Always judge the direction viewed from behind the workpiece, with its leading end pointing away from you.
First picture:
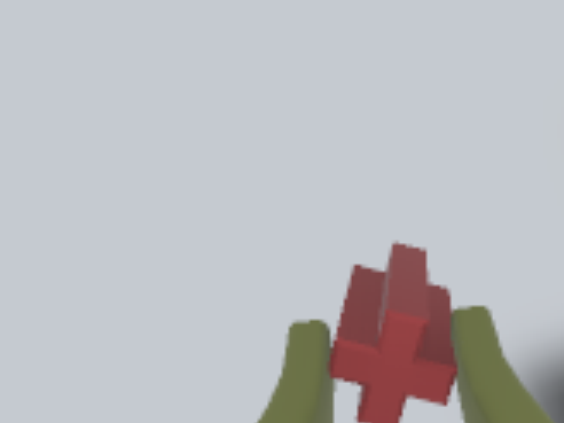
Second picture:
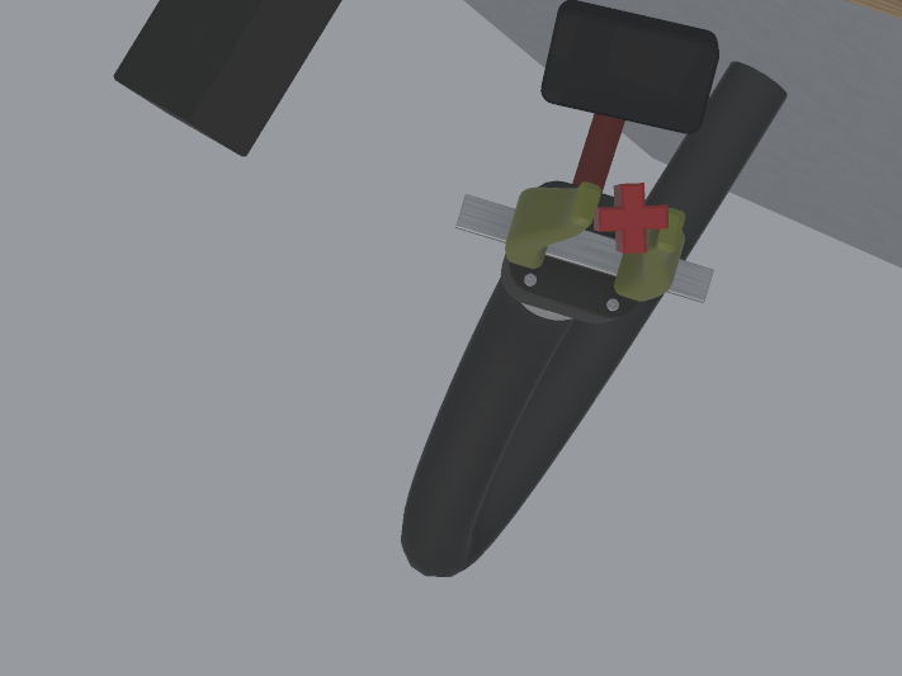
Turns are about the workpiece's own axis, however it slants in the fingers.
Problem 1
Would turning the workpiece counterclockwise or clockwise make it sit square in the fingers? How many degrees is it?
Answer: 19 degrees counterclockwise

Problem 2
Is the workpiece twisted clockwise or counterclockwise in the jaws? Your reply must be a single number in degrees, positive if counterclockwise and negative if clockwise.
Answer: -19
